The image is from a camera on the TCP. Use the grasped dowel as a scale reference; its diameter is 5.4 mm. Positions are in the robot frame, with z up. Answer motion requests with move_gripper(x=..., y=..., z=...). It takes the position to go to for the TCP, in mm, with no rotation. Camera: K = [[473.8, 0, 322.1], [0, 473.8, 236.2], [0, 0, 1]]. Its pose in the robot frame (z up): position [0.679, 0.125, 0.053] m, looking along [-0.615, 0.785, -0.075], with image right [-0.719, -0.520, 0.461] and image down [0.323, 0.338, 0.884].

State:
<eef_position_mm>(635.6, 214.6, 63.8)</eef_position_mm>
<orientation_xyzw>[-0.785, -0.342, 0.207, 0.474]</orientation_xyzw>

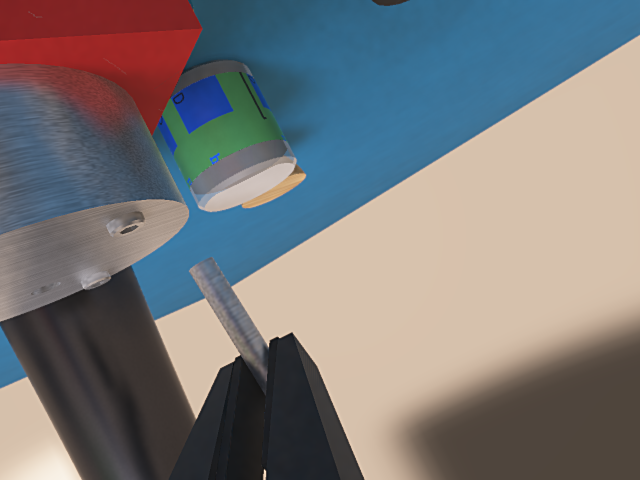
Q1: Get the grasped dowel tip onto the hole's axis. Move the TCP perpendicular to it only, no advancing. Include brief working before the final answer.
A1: Now at (635.6, 214.6, 63.8)
Move by (22.9, 26.3, 0.0)
x: 635.6 + 22.9 = 658.5
y: 214.6 + 26.3 = 240.9
z: 63.8 + 0.0 = 63.8
So: move_gripper(x=658.5, y=240.9, z=63.8)
